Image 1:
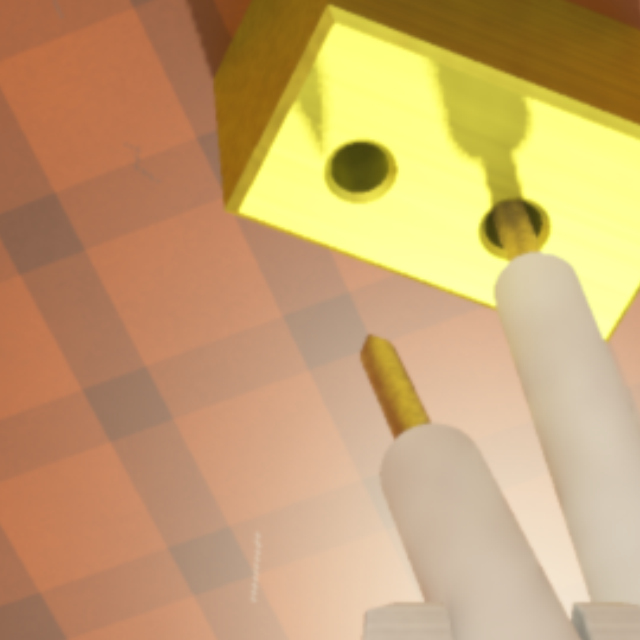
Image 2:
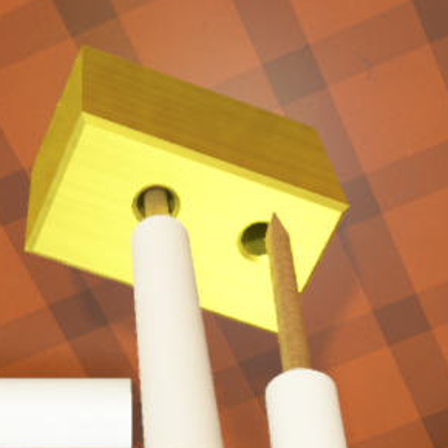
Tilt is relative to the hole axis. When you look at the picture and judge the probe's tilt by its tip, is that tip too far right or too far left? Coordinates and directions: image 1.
The tip is too far left.
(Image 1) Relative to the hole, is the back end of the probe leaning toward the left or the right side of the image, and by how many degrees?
Toward the right side, 5 degrees
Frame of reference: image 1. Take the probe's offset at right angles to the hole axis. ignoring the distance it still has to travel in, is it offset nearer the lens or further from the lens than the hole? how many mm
further from the lens, 10.7 mm
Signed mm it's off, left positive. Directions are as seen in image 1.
2.5 mm
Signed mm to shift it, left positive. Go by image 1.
-2.5 mm
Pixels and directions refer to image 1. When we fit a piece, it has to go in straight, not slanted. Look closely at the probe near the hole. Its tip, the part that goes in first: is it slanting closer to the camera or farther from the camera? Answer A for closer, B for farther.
B
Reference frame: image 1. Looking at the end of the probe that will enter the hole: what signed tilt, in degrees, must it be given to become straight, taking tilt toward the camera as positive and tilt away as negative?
14°
